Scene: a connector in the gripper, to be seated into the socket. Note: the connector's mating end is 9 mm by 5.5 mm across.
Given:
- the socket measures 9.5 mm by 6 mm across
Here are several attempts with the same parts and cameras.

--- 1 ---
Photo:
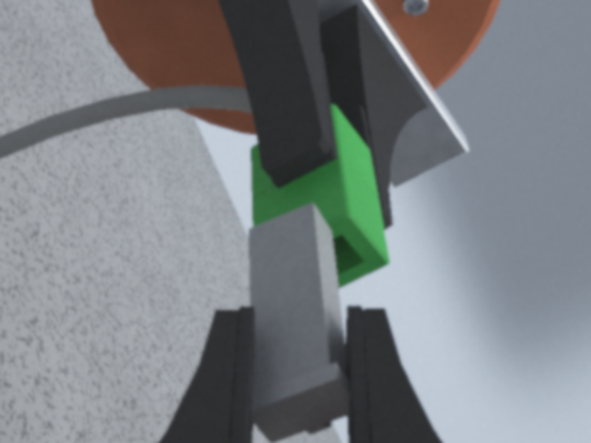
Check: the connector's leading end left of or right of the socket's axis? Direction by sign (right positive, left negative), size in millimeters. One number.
-3.7
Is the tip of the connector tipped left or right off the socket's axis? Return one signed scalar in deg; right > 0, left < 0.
0
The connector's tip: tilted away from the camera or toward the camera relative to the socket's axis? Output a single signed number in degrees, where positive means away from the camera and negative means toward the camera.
0
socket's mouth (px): (322, 263)

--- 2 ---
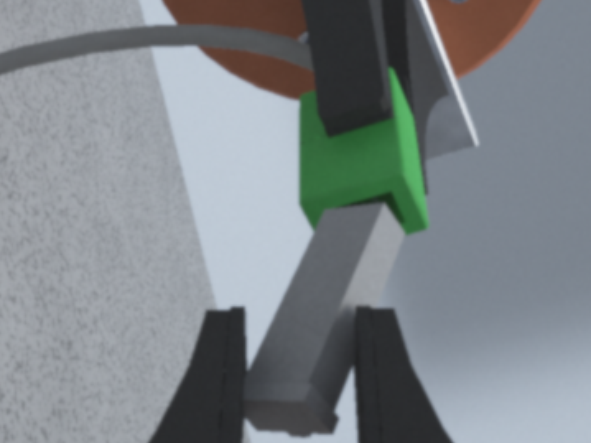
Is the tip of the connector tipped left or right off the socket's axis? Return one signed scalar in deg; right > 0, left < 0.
23
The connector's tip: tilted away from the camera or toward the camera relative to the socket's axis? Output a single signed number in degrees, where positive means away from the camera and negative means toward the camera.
-8
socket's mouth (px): (364, 216)

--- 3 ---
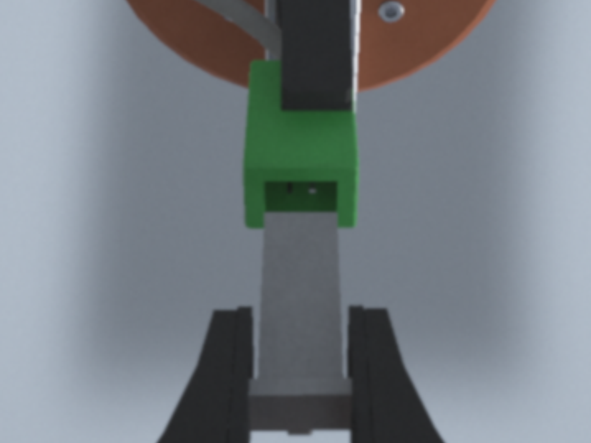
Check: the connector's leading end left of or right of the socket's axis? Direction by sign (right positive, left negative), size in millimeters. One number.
0.0
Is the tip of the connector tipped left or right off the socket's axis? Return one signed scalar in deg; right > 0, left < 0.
0
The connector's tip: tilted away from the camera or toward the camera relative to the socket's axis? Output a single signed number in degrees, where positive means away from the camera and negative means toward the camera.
0
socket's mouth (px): (300, 198)

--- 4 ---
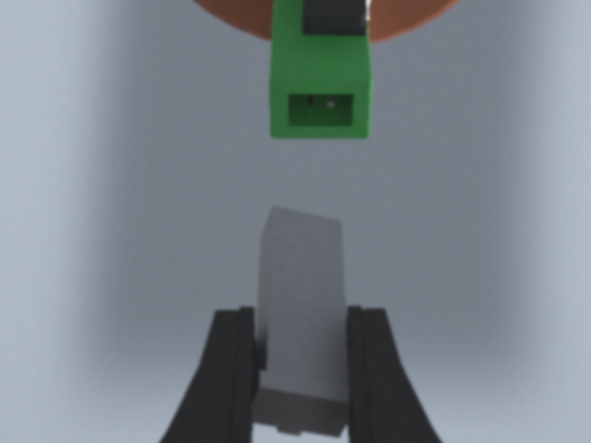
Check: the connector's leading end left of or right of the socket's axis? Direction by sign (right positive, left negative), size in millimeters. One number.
-2.7
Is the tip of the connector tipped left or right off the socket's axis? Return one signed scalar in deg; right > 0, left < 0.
0
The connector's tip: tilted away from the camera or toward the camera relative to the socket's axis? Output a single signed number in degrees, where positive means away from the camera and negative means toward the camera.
0
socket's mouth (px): (320, 110)

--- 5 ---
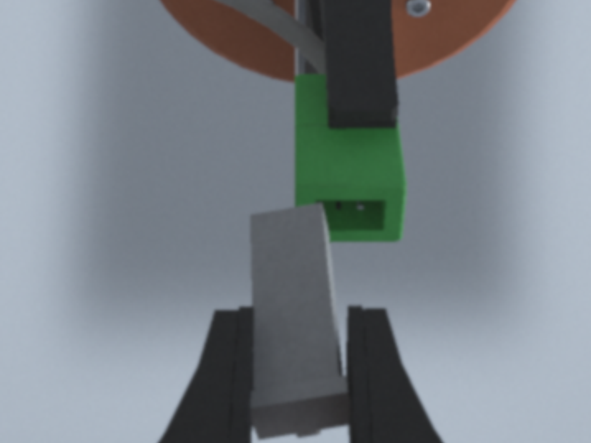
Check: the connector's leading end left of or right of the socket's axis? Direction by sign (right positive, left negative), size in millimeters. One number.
-7.9
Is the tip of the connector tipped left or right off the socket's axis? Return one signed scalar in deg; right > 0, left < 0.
-3
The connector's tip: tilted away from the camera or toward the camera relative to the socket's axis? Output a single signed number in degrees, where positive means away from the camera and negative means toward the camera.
0
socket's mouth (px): (350, 215)

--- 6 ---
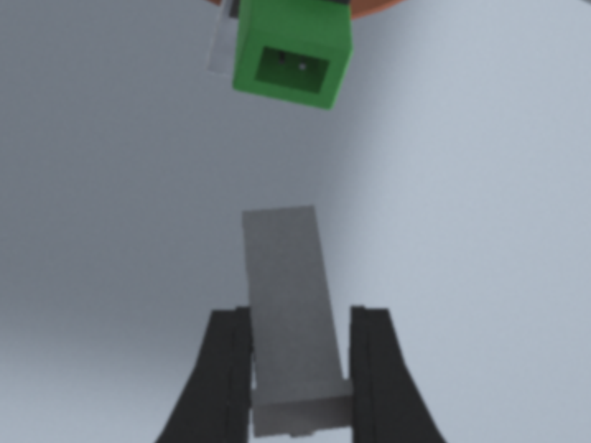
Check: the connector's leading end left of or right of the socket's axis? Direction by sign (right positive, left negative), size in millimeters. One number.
-1.4
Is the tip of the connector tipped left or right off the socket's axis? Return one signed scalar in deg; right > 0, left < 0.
-7
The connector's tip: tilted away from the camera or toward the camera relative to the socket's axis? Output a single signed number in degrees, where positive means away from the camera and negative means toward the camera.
-3
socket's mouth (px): (291, 70)

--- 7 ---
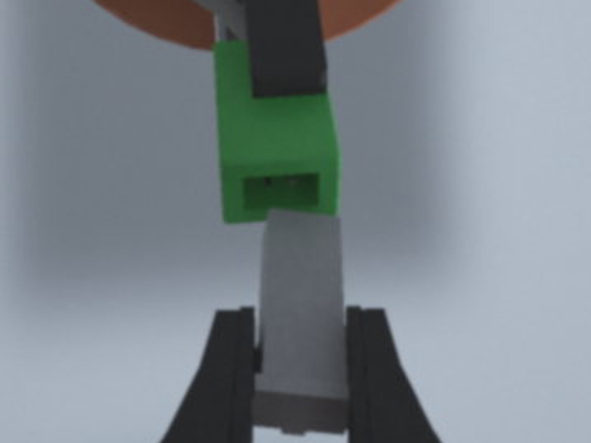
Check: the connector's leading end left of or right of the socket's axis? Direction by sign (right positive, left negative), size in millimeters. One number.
1.9
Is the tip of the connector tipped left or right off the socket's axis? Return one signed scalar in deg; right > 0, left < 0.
5
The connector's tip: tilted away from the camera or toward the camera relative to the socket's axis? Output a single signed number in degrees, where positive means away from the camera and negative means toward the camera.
6
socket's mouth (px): (281, 191)

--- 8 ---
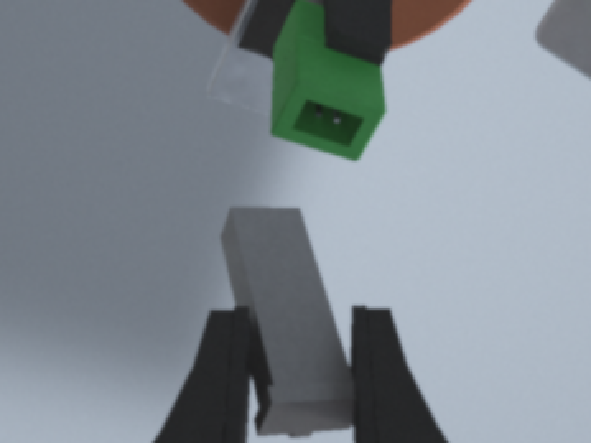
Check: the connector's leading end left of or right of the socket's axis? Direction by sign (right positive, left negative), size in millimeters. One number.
-9.3
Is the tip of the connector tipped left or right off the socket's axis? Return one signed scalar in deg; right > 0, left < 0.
-13
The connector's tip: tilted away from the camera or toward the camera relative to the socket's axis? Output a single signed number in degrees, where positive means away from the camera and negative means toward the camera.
-6
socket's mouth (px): (328, 123)
